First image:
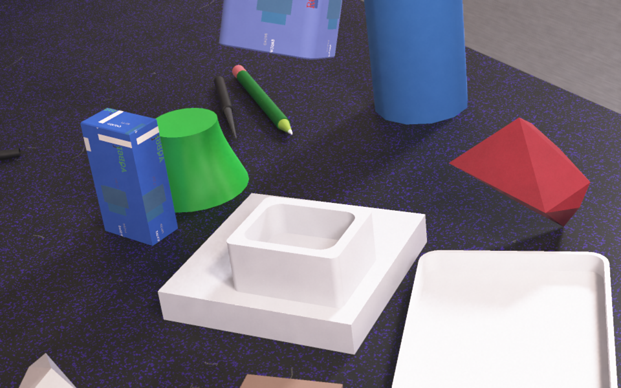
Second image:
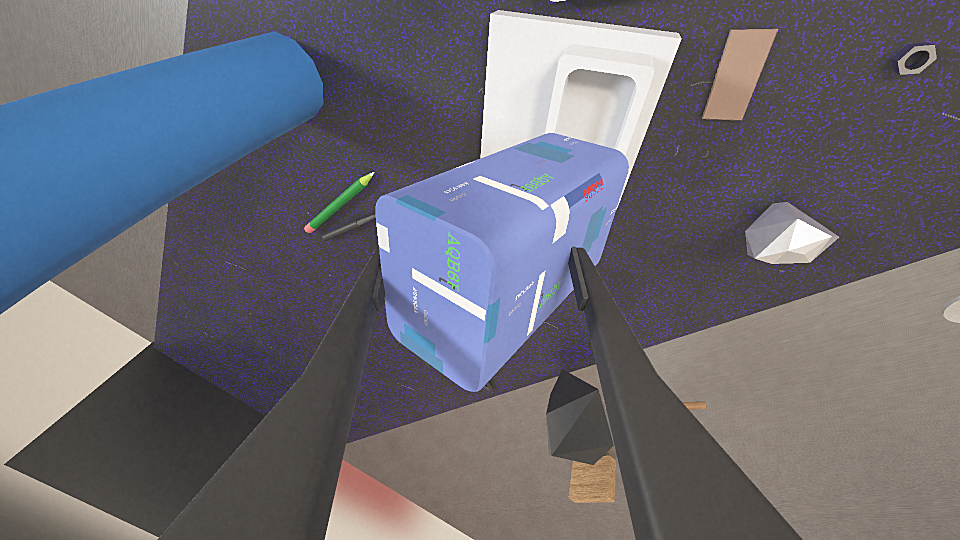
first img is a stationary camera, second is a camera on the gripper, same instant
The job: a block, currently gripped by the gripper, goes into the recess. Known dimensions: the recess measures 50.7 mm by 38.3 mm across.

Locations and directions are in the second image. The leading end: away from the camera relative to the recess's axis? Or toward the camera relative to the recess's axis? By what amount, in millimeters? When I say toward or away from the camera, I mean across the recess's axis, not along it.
toward, 0.4 mm
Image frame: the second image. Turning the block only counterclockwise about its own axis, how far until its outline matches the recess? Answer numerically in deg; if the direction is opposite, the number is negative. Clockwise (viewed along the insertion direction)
-3
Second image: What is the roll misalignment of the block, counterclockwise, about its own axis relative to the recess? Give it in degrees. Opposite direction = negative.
3
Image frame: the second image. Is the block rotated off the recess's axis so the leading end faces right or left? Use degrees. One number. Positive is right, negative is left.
20
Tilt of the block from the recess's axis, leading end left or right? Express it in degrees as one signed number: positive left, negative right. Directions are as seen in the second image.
-20
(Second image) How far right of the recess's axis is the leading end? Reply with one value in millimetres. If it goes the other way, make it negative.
-0.2
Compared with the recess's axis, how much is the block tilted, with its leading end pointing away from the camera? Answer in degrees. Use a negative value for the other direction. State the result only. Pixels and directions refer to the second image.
6
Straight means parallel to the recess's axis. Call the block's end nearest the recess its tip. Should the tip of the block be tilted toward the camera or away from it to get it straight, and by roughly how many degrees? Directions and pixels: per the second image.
Toward the camera, 6°
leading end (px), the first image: (277, 50)
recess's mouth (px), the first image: (299, 225)
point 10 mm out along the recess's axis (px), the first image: (297, 208)
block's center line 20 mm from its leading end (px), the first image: (282, 8)
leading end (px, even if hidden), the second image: (569, 202)
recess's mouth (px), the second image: (591, 120)
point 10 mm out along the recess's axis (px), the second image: (589, 126)
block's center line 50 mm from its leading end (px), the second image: (495, 255)
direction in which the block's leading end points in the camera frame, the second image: [0.61, -0.43, 0.67]
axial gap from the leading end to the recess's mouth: 95.5 mm
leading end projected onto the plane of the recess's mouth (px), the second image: (590, 119)
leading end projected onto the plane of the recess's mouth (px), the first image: (300, 225)
